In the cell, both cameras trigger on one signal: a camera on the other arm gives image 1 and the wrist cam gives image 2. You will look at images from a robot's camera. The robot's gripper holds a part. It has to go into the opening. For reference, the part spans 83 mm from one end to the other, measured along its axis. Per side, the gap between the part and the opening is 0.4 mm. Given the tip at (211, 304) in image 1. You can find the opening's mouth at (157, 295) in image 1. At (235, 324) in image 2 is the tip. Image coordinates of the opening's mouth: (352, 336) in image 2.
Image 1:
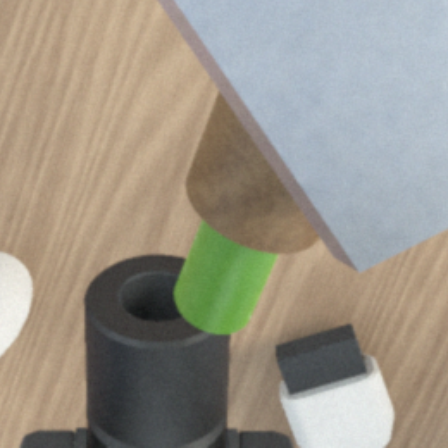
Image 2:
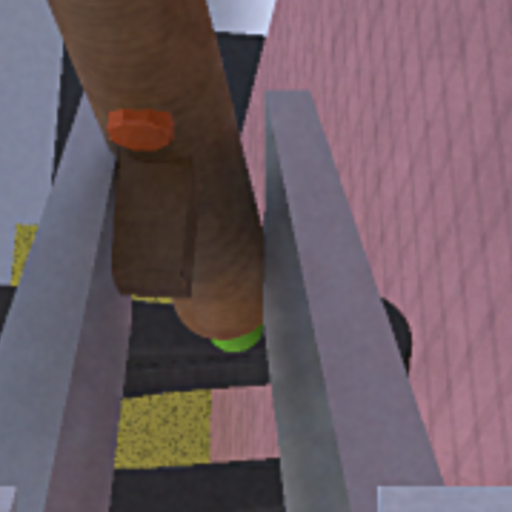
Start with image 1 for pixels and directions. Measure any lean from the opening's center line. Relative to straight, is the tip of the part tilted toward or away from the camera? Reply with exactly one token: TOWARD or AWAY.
AWAY

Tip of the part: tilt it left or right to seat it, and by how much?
Right by 16.0°

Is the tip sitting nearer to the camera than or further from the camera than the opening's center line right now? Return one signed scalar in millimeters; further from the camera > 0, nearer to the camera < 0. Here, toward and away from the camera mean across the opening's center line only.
-14
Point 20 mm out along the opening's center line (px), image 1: (159, 106)
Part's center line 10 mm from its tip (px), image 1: (251, 209)
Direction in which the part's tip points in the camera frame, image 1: [-0.28, 0.85, 0.45]
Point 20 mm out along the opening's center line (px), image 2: (358, 226)
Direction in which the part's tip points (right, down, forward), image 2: [0.13, 0.49, 0.86]
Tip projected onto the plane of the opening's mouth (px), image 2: (236, 374)
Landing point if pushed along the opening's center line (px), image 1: (208, 400)

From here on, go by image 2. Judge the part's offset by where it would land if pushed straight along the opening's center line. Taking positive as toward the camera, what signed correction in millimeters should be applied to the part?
-6 mm
